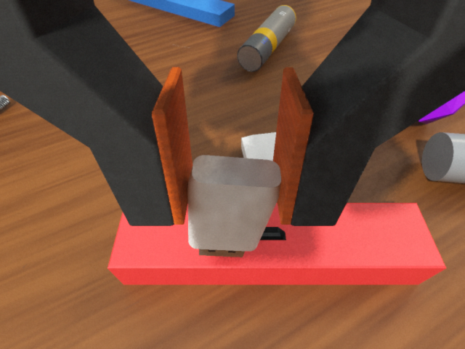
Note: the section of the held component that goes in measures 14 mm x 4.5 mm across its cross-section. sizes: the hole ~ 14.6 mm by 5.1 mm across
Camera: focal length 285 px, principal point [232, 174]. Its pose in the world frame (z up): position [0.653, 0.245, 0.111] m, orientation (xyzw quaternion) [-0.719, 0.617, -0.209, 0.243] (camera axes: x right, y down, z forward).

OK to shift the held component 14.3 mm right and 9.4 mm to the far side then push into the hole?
Not yet. Tilt the held component's top 6.5° left, pivoting on its tip. Then make that move, and push it straight in.
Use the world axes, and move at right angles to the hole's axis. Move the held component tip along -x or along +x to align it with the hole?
+x
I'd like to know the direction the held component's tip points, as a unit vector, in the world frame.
[-0.02, 0.11, -0.99]
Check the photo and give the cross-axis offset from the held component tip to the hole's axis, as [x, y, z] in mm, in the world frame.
[10.3, -13.7, 0.0]
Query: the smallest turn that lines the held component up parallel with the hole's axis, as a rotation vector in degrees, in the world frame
[-6, -1, 0]
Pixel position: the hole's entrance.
[264, 233]
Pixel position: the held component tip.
[220, 249]
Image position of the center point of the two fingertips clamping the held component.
[232, 195]
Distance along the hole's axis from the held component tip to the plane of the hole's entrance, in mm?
4.8 mm
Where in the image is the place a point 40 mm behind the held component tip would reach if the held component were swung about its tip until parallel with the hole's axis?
[214, 174]
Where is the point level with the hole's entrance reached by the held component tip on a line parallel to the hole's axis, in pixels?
[221, 255]
